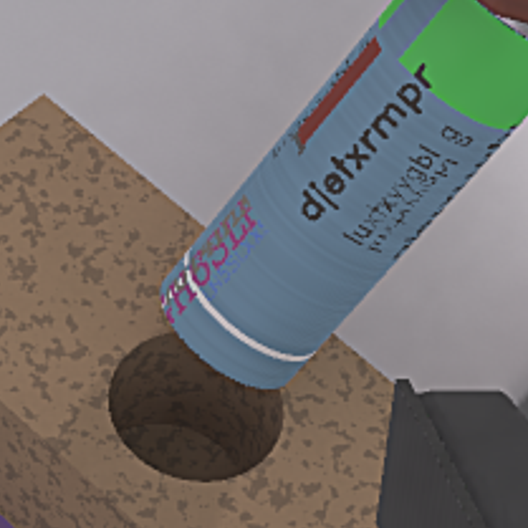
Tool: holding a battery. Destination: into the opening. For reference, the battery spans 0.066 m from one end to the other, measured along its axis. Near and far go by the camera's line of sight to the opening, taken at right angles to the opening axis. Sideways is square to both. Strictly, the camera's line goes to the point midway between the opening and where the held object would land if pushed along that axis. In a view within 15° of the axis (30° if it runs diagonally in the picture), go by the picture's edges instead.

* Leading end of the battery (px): (224, 332)
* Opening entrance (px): (195, 405)
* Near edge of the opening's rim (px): (171, 476)
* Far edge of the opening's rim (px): (219, 336)
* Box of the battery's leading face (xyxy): [158, 275, 289, 391]
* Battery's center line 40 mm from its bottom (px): (453, 65)
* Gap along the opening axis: 4.8 mm
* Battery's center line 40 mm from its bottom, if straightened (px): (301, 109)
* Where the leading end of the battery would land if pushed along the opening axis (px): (216, 355)
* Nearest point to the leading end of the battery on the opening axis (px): (203, 383)
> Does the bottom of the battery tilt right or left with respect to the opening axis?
Left
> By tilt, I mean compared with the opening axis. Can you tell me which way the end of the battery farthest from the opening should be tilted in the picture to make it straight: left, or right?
Left
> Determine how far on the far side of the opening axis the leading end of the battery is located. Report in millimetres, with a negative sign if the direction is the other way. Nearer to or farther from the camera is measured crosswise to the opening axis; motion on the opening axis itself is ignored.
7.5
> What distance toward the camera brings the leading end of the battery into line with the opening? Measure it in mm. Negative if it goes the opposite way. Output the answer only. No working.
7.5
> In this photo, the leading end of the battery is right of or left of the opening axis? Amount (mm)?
Right, 0.4 mm
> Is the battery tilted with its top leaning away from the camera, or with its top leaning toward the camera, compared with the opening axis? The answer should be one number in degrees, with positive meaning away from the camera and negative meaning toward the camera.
27
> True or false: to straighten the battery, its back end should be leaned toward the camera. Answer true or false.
true
